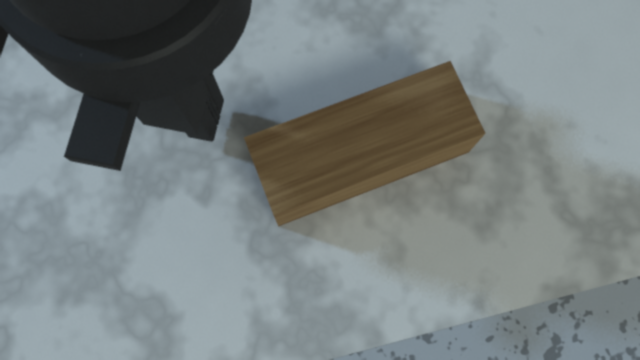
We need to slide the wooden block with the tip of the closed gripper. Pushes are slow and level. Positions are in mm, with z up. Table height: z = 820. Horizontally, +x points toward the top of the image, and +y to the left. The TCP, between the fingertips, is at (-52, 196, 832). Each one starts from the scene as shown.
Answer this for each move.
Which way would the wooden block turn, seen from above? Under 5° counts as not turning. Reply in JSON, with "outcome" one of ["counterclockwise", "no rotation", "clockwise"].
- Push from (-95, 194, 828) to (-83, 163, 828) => {"outcome": "no rotation"}
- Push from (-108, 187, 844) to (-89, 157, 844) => {"outcome": "no rotation"}
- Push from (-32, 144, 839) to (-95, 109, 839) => {"outcome": "counterclockwise"}
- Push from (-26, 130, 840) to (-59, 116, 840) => {"outcome": "clockwise"}
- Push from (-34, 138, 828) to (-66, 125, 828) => {"outcome": "counterclockwise"}
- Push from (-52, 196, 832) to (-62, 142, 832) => {"outcome": "counterclockwise"}
